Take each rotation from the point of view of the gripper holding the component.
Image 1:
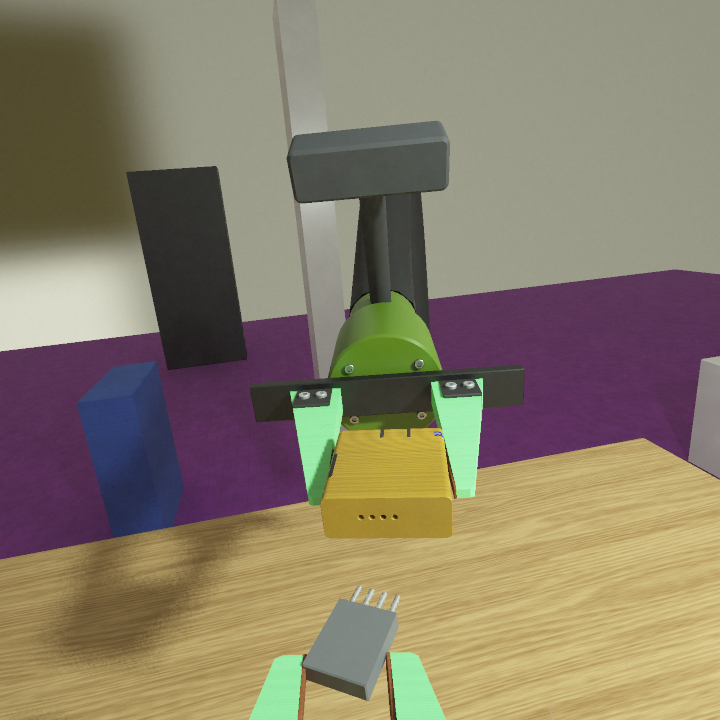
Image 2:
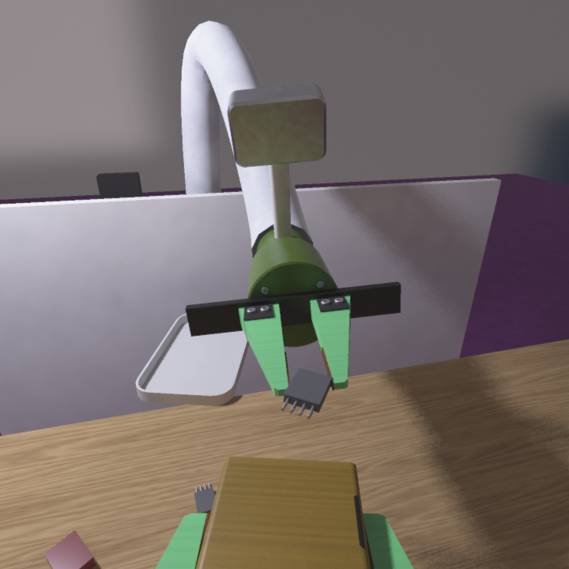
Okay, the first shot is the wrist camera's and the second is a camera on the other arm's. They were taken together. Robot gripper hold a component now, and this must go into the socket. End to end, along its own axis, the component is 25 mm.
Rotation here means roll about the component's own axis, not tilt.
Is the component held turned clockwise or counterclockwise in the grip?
Counterclockwise
